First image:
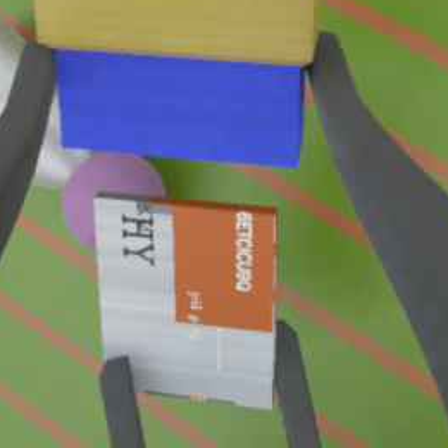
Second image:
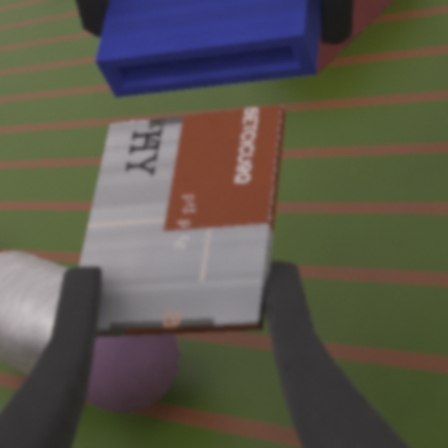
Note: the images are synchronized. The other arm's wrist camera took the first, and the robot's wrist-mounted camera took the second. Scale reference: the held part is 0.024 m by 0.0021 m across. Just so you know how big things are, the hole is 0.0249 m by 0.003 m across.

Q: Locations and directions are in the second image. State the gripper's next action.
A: It's lined up and straight, so guide it straight in.
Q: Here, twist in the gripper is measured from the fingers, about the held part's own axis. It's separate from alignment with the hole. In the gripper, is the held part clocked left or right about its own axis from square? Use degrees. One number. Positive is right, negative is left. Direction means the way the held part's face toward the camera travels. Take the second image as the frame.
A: -18
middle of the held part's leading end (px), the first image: [185, 202]
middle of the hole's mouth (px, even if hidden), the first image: [183, 142]
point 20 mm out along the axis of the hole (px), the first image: [186, 273]
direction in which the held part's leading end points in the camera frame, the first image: [0.00, -0.92, -0.39]
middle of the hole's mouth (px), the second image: [204, 68]
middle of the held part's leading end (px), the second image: [196, 118]
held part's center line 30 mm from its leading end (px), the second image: [164, 316]
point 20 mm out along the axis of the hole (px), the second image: [184, 186]
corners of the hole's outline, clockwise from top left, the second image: [116, 71], [290, 49], [295, 65], [124, 85]
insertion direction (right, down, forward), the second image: [0.12, -0.85, 0.52]
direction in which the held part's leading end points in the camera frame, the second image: [0.11, -0.85, 0.52]
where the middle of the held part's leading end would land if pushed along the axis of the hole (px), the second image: [204, 68]
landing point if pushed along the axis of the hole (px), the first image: [183, 142]
